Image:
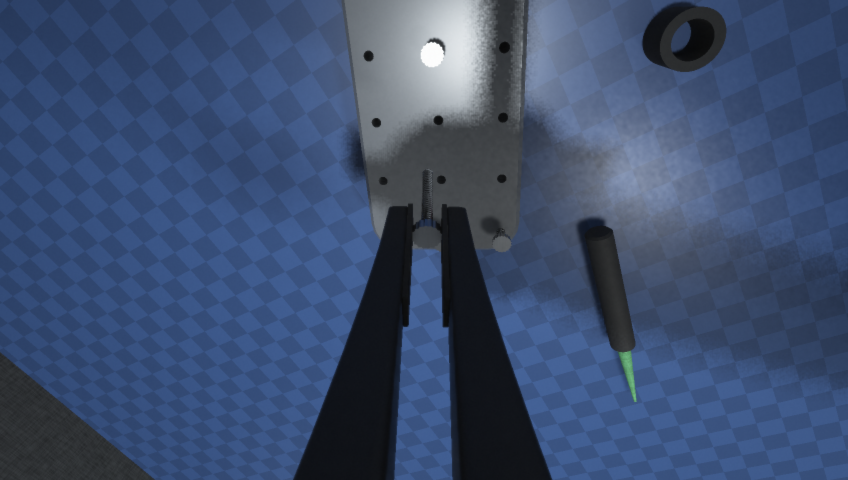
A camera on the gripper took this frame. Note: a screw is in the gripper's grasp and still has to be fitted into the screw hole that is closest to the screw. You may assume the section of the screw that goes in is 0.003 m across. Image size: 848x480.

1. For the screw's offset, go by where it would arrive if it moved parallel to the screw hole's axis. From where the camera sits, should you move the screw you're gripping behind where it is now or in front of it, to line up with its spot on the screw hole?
In front

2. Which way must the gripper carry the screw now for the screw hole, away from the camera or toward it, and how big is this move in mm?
Toward the camera, 4.3 mm.

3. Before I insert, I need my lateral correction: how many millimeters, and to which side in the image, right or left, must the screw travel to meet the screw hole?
2.0 mm, left

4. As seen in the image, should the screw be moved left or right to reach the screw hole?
Left

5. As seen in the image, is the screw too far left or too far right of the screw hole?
Too far right

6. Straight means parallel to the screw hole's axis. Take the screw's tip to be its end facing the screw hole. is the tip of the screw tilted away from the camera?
no

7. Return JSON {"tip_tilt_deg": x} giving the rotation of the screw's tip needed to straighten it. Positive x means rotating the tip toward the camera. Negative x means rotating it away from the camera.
{"tip_tilt_deg": -12}

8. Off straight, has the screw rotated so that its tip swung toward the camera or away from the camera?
Toward the camera

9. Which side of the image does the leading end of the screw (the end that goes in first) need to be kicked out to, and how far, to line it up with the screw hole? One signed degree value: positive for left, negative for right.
-9°

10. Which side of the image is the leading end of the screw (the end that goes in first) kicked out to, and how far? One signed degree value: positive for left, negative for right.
9°

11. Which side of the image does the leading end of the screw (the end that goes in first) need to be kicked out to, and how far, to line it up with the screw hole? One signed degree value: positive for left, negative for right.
-9°
